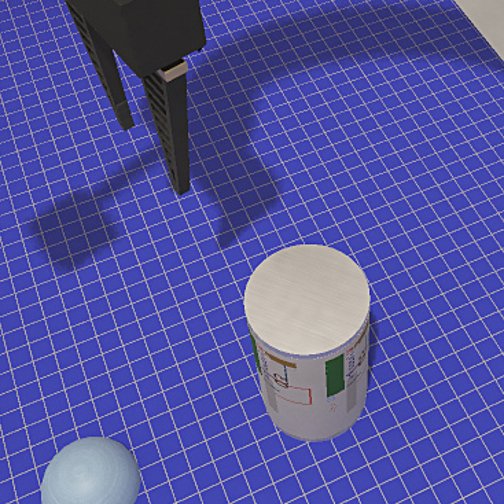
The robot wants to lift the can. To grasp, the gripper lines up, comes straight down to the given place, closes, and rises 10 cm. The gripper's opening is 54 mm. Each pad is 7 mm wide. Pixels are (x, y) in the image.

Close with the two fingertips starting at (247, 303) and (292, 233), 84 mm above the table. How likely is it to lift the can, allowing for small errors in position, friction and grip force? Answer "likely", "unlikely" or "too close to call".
unlikely
